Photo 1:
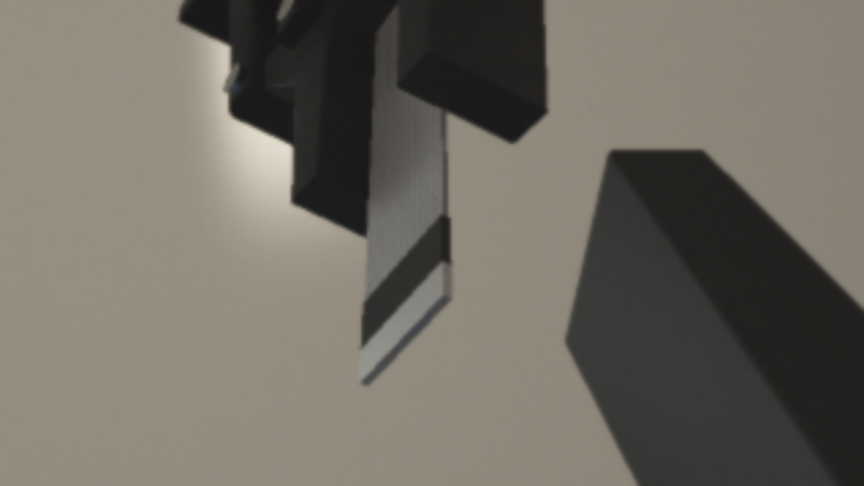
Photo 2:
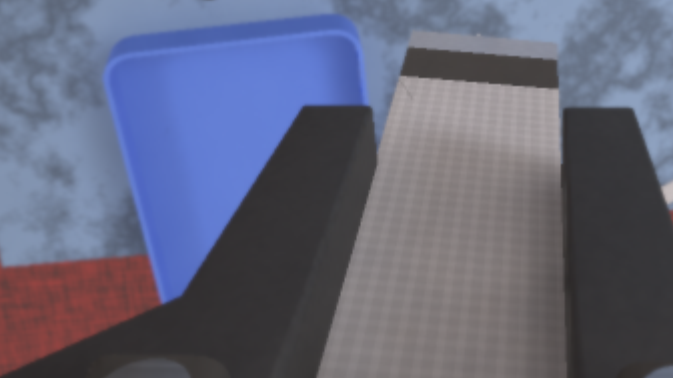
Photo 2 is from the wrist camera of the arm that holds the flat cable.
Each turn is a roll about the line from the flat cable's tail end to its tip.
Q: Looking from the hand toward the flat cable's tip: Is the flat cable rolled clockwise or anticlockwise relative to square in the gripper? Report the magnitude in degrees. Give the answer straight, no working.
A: Clockwise, 5 degrees
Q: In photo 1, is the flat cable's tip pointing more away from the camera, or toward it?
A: Toward
